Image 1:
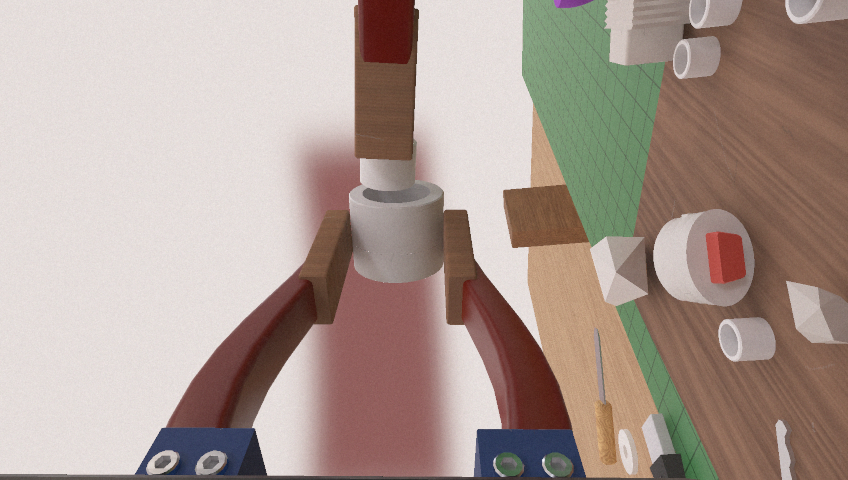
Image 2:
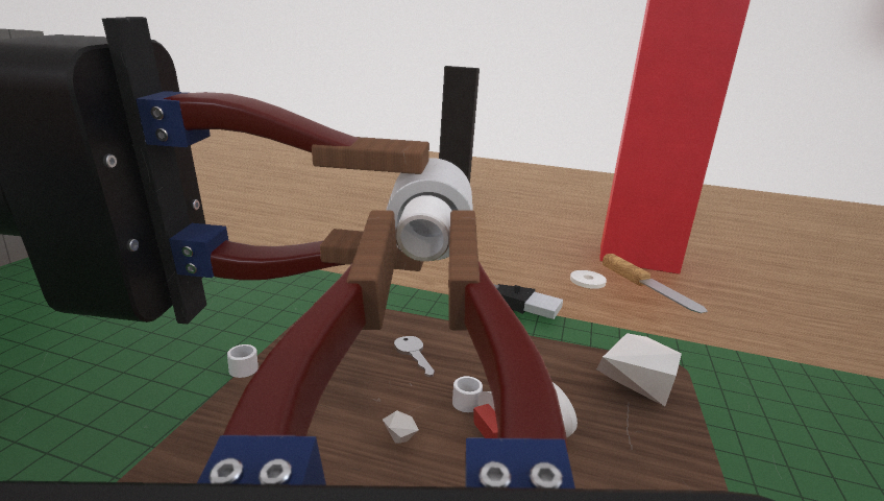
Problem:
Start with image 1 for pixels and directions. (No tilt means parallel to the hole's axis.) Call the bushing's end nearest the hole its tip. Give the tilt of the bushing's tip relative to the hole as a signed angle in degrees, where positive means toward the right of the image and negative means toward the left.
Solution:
-4°
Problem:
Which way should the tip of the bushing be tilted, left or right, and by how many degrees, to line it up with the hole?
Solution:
Right, 4 degrees
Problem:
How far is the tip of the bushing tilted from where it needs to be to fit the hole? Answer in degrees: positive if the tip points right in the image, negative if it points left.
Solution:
-4°
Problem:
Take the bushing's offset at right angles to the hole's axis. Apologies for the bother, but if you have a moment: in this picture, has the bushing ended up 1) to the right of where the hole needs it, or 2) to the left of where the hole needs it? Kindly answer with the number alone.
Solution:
2
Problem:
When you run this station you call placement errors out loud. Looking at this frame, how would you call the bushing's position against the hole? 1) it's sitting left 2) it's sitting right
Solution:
1
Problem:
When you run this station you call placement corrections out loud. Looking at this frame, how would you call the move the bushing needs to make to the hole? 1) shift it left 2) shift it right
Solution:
2
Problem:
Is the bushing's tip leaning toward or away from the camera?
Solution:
It's leaning away from the camera.
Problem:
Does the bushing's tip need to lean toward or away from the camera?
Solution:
It needs to lean toward the camera.
